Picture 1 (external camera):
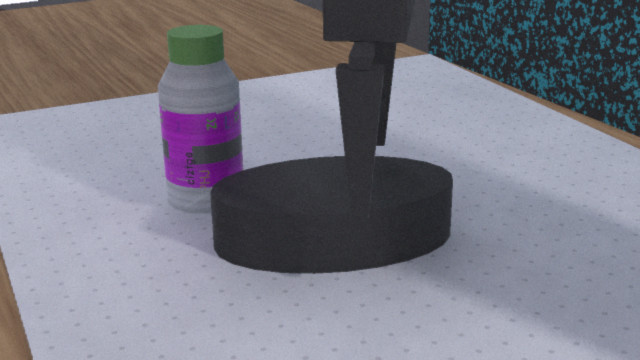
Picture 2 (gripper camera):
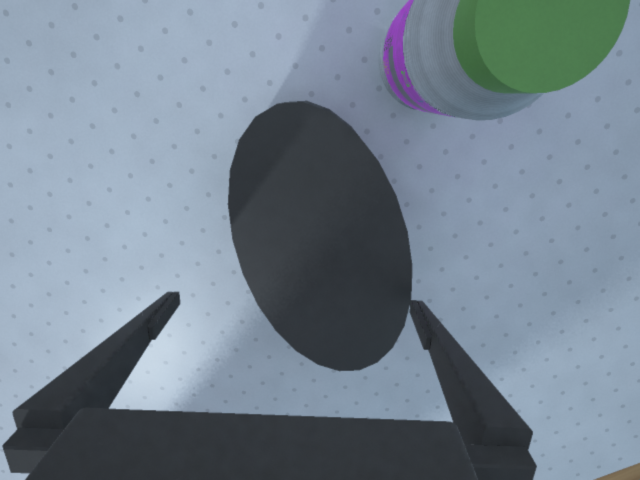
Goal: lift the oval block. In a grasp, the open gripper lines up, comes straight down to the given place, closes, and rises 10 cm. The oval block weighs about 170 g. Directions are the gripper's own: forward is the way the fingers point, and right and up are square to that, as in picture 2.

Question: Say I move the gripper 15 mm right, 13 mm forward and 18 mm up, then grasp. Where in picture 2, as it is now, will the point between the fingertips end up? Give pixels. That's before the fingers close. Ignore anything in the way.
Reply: (333, 248)

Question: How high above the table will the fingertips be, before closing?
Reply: 22 mm

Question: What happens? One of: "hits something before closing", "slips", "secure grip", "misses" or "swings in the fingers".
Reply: secure grip
